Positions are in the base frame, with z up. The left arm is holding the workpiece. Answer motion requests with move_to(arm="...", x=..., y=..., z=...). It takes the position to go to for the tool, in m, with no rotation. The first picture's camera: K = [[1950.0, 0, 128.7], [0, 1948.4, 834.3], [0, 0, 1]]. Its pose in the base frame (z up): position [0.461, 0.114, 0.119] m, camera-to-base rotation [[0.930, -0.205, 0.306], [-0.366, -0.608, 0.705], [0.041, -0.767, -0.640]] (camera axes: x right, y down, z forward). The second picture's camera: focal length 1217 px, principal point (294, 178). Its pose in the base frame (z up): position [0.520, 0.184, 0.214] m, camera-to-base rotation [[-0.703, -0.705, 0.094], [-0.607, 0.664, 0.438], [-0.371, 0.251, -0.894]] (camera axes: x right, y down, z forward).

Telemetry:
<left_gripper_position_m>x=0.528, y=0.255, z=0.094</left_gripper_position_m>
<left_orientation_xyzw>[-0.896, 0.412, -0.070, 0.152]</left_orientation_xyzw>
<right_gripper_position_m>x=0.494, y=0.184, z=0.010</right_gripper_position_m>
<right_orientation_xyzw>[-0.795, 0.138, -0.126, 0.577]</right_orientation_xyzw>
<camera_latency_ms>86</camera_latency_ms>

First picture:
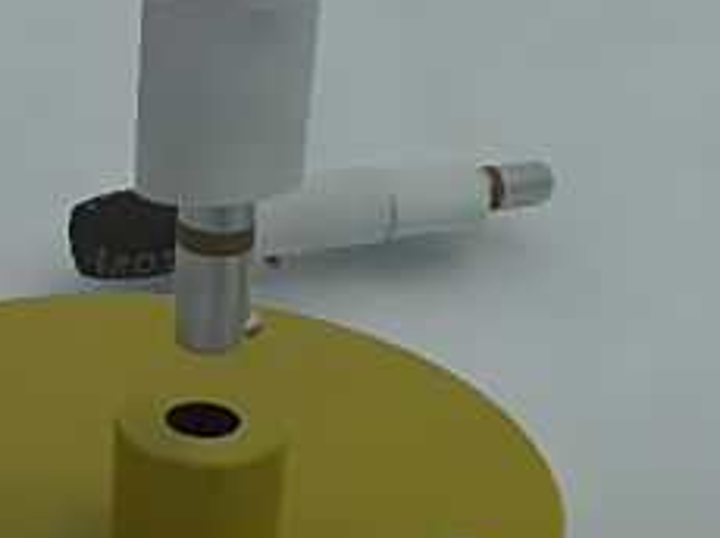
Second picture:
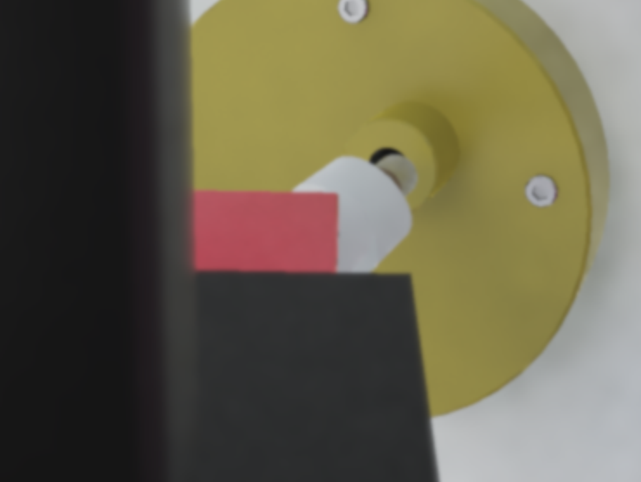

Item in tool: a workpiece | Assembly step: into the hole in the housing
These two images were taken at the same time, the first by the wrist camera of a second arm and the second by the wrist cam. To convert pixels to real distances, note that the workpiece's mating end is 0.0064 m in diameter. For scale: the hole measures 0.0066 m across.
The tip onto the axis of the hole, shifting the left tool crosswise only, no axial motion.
move_to(arm="left", x=0.530, y=0.260, z=0.094)
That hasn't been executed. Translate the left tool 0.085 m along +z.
move_to(arm="left", x=0.528, y=0.255, z=0.179)
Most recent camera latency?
86 ms
